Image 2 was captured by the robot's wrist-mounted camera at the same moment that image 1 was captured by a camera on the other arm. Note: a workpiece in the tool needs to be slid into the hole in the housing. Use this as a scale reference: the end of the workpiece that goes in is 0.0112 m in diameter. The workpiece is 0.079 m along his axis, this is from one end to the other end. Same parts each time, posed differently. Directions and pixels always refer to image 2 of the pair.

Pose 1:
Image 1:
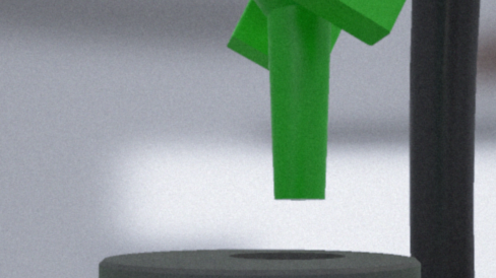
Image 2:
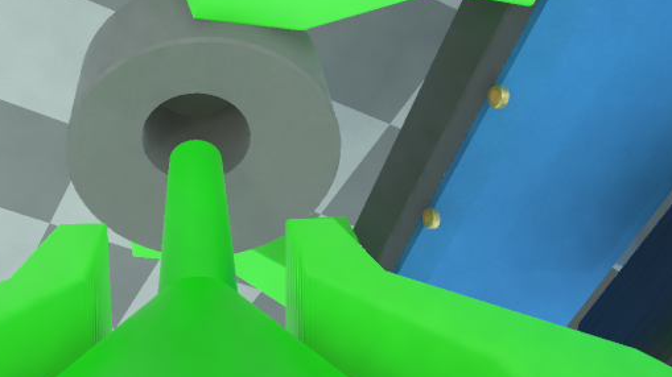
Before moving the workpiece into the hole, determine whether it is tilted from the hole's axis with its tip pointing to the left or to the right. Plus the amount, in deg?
0°
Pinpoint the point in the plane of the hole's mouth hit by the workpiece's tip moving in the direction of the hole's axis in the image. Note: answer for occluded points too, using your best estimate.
(195, 128)

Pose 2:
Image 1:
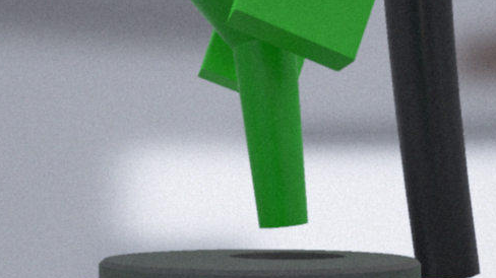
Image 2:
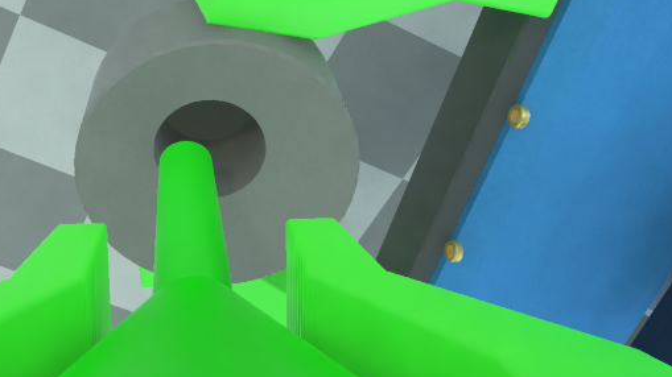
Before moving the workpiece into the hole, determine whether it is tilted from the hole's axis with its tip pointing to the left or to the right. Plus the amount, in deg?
2° left
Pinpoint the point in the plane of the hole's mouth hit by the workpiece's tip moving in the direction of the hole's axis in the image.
(185, 147)

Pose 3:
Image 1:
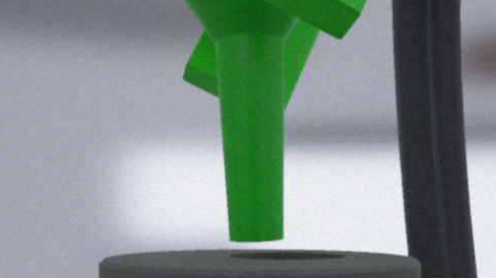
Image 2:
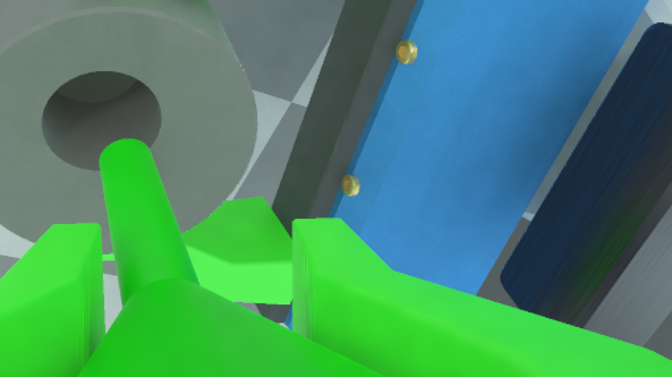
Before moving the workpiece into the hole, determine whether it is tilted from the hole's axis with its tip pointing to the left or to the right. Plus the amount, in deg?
3° left
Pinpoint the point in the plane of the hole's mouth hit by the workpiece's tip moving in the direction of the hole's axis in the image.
(123, 149)

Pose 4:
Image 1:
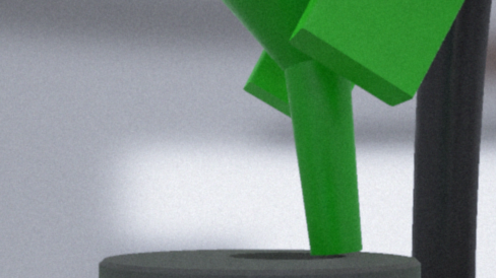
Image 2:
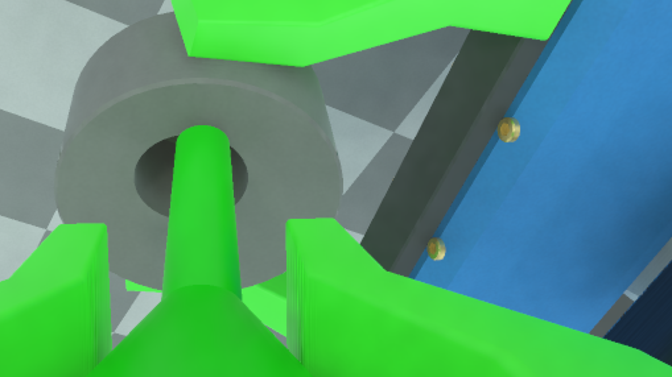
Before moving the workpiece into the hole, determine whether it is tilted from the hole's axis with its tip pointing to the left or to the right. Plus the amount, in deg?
1° right
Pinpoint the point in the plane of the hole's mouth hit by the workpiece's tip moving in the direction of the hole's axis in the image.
(202, 142)

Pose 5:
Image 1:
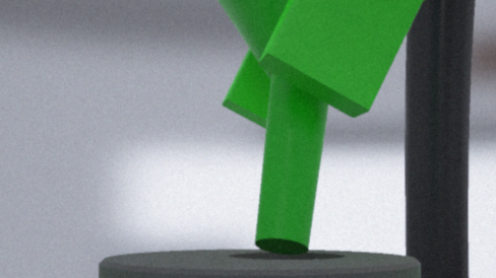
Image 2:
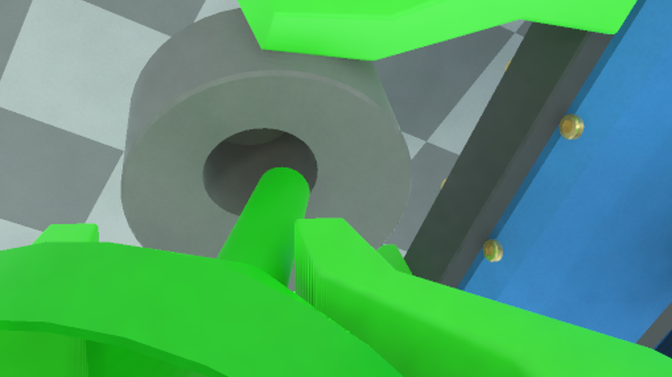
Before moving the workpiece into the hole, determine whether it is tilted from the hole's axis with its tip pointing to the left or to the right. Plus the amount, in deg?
15° right
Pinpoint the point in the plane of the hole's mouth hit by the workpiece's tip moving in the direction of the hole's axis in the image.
(282, 184)

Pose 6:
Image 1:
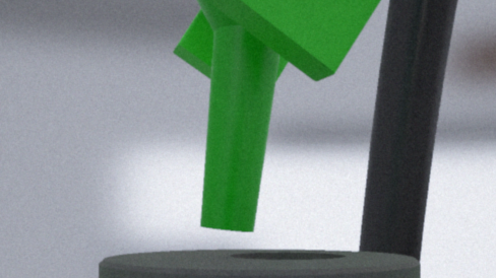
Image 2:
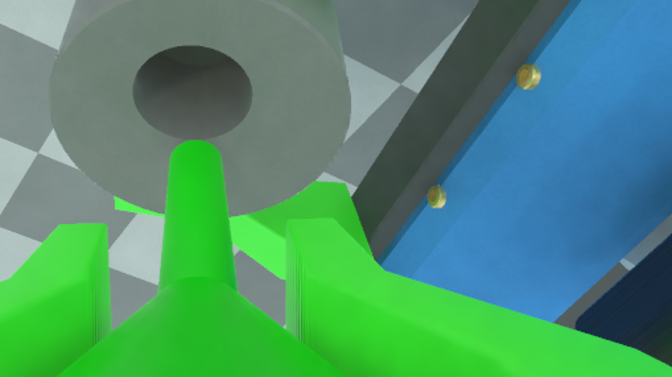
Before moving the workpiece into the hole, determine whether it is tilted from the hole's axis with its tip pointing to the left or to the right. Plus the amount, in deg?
3° left
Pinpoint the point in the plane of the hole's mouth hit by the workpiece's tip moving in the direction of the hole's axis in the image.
(197, 143)
